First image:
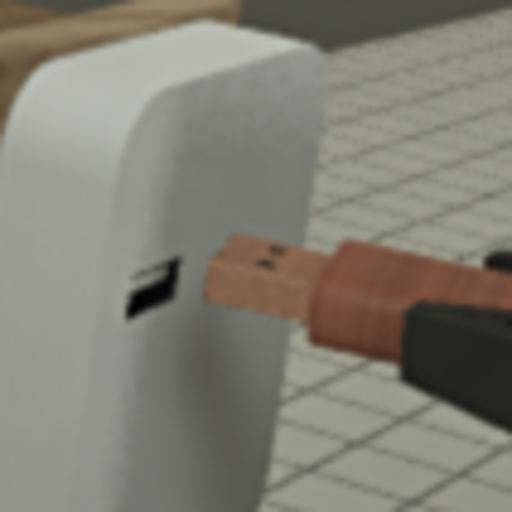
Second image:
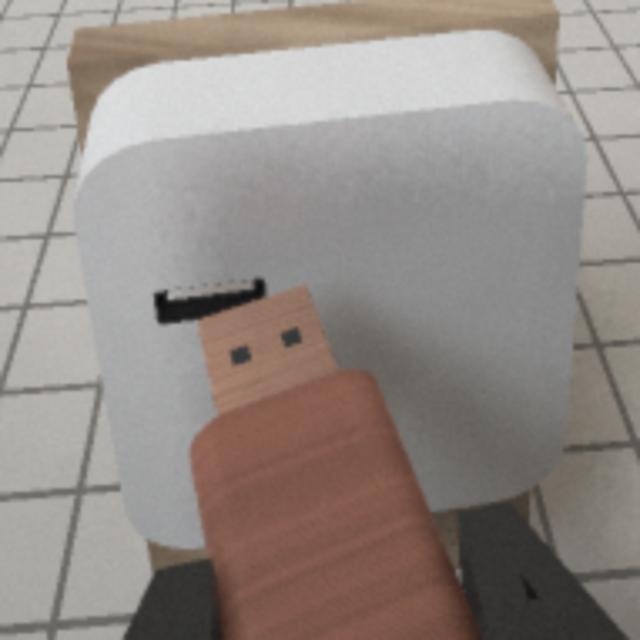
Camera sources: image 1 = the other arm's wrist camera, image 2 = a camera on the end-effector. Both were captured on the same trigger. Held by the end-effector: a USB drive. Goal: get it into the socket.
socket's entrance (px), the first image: (153, 288)
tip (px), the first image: (218, 265)
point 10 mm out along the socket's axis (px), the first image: (236, 310)
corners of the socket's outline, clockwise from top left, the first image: (130, 277), (181, 255), (175, 299), (124, 322)
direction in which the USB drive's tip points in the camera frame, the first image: [-0.96, -0.21, 0.17]
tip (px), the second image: (254, 315)
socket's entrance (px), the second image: (211, 301)
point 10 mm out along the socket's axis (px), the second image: (210, 383)
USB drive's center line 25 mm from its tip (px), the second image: (329, 568)
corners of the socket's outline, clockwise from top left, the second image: (152, 291), (265, 277), (267, 311), (157, 325)
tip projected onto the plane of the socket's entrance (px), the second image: (252, 276)
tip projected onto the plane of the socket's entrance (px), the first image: (176, 254)
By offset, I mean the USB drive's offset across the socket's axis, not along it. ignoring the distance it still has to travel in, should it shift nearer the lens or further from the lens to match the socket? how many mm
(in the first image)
nearer the lens, 3.8 mm
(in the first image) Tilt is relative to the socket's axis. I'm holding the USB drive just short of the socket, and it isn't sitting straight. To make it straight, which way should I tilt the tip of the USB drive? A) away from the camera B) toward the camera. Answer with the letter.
A
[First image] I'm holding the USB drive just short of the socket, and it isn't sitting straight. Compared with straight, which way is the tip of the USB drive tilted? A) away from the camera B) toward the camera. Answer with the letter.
B
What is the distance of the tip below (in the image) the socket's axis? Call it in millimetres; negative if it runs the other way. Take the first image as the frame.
-4.2
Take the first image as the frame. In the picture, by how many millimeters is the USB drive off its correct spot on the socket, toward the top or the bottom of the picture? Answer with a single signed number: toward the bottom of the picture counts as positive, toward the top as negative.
-4.2 mm
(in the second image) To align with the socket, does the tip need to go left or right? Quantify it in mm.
left, 4.7 mm
